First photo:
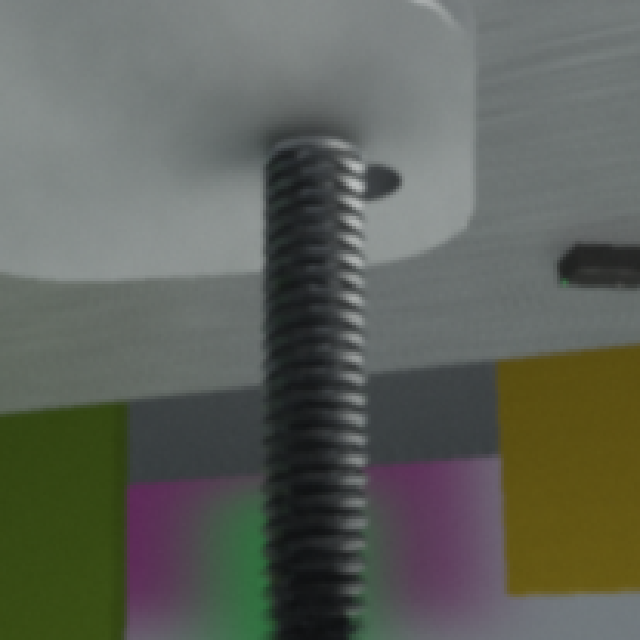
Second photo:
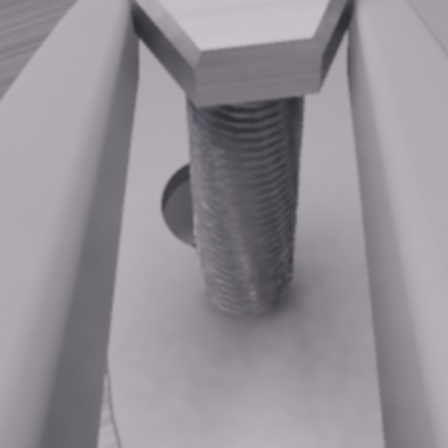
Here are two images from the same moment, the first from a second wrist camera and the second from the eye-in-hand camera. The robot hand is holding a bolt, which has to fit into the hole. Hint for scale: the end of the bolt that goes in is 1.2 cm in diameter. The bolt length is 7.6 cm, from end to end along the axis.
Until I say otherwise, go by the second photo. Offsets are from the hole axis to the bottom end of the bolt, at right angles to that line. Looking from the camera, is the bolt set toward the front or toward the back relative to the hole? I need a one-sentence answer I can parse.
It is set toward the front.
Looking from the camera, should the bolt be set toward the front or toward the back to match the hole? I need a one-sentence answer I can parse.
It should be set toward the back.
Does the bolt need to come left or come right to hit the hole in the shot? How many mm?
Left, 3.7 mm
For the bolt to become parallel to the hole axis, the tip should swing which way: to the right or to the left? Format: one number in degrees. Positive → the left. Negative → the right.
-1
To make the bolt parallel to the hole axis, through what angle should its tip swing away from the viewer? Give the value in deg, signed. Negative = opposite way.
-2
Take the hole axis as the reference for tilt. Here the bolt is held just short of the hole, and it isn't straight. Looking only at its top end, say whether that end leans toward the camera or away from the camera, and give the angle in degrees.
Toward the camera, 2°
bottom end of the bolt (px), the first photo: [314, 158]
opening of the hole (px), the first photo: [349, 183]
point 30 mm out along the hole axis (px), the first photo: [355, 421]
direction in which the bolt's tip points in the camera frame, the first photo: [0.00, -0.98, 0.20]
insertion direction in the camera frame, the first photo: [-0.02, -0.99, 0.17]
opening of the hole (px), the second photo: [211, 203]
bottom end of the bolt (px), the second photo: [245, 273]
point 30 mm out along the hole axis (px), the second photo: [202, 92]
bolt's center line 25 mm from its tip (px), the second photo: [245, 194]
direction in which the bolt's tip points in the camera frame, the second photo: [0.00, 0.47, 0.88]
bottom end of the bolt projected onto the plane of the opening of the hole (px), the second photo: [245, 276]
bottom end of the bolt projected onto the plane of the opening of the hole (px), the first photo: [313, 148]
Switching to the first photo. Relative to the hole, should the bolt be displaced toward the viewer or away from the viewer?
Away from the viewer
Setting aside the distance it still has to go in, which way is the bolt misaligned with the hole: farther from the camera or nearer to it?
Nearer
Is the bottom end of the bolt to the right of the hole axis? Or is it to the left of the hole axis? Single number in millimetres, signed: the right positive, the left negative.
-4.2
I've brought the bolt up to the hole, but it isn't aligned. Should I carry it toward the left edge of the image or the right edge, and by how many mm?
The right edge, 4.2 mm
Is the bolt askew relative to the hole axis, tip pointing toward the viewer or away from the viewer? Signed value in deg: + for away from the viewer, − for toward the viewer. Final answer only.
2
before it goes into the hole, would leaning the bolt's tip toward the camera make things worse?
no
